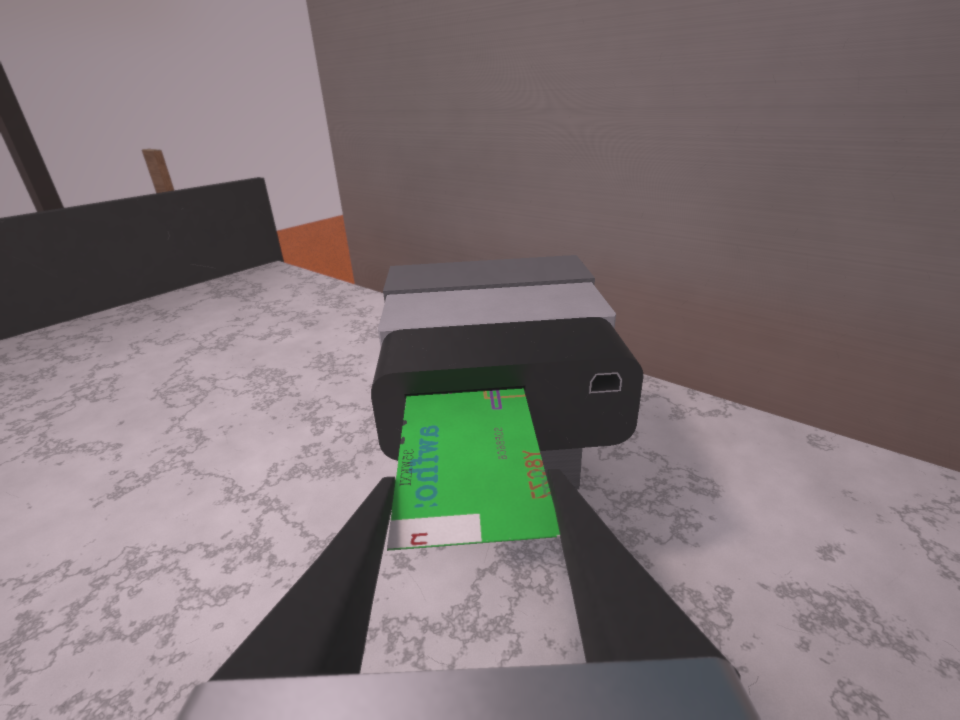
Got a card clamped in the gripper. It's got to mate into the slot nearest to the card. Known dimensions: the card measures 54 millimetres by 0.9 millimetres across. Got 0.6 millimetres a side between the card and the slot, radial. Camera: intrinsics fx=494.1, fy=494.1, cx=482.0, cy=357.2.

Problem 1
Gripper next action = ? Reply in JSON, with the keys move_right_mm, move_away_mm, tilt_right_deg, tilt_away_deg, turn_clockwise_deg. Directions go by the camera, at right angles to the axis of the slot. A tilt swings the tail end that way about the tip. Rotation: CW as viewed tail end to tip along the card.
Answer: {"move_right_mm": 0.2, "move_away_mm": 0.0, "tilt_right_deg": 0, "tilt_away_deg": 0, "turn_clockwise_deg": 0}
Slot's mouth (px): (465, 392)
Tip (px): (465, 393)
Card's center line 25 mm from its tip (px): (467, 425)
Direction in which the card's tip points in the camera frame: [-0.06, -0.48, 0.88]
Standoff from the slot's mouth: 0 mm
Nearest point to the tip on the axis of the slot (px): (465, 393)
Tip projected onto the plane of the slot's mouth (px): (465, 392)
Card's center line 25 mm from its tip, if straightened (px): (467, 425)
